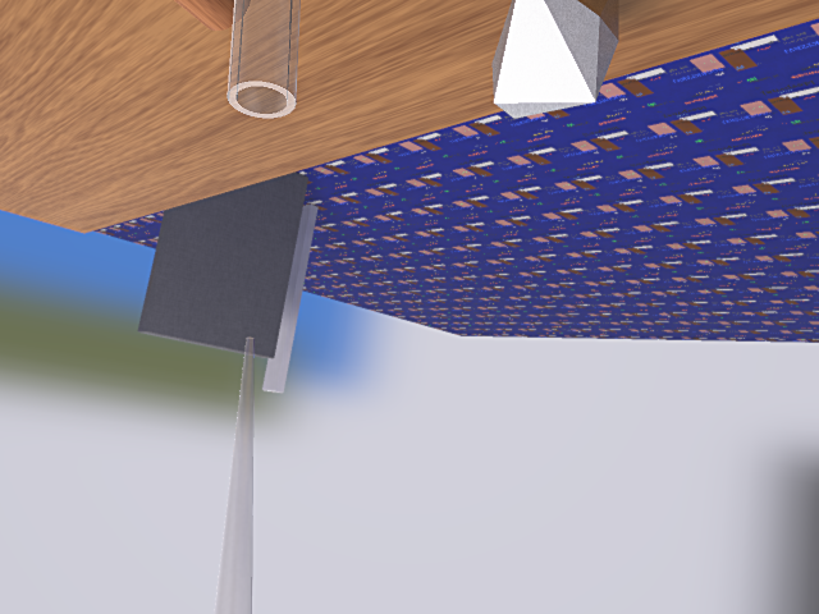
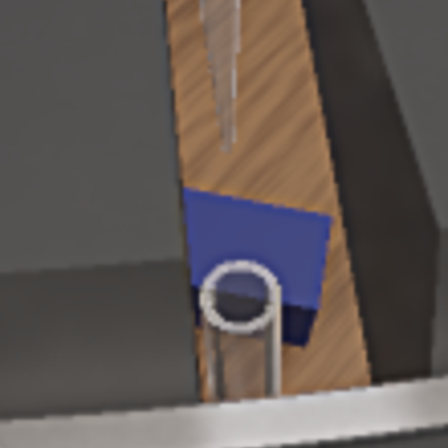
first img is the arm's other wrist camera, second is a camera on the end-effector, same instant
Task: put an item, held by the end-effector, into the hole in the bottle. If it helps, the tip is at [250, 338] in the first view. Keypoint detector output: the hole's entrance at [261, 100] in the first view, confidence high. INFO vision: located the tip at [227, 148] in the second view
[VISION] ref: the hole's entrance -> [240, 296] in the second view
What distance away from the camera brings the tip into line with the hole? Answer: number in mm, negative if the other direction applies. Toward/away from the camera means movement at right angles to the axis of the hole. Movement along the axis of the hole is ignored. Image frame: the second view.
0.9
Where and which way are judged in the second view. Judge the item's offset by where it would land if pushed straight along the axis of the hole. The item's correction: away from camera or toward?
Away from the camera.
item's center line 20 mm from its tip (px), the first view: [242, 463]
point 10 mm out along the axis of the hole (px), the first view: [258, 150]
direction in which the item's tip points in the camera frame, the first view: [0.00, -0.96, 0.28]
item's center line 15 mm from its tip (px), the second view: [224, 81]
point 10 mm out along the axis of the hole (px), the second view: [238, 266]
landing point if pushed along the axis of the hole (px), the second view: [236, 301]
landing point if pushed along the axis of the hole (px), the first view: [264, 98]
